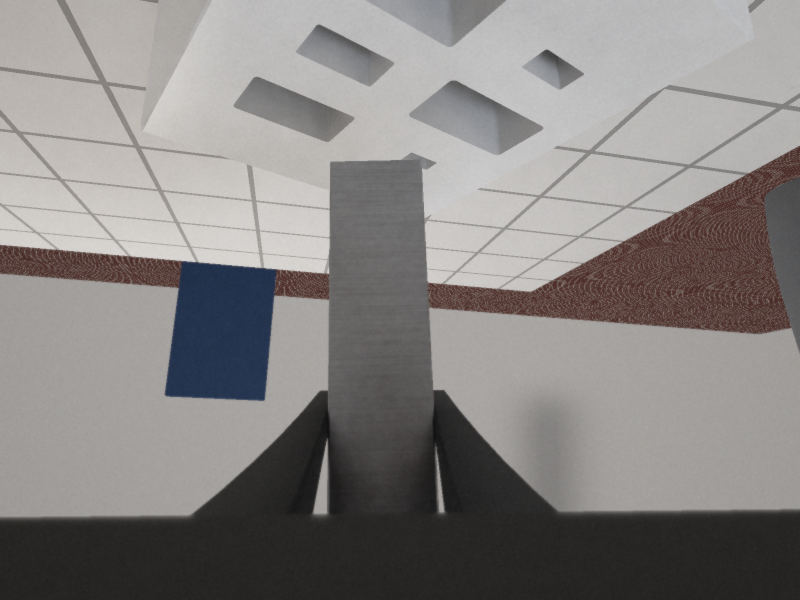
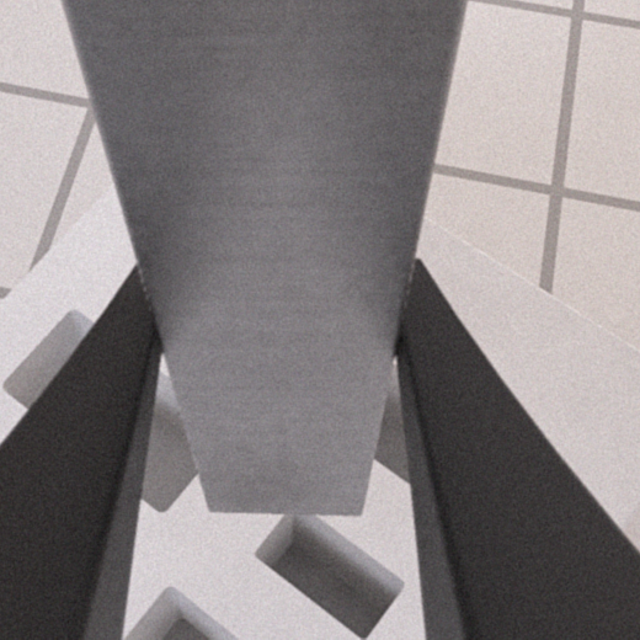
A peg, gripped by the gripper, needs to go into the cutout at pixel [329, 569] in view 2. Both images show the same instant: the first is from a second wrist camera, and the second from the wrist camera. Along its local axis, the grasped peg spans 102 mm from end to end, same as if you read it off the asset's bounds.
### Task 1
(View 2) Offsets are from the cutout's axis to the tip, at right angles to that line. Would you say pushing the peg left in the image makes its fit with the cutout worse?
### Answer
Yes

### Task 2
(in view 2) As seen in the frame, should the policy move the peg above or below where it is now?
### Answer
Below

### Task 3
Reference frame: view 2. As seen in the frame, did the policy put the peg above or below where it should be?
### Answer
Above

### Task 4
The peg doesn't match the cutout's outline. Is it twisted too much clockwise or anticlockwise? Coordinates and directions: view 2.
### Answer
anticlockwise

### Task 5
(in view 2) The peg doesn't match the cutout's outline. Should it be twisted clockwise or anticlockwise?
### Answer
clockwise

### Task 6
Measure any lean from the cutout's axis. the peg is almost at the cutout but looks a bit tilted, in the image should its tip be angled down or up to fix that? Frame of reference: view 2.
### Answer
its tip should be angled down.

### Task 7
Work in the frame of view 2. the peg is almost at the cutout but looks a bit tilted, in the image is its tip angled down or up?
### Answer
its tip is angled up.

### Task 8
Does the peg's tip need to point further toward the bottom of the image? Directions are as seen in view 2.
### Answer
Yes
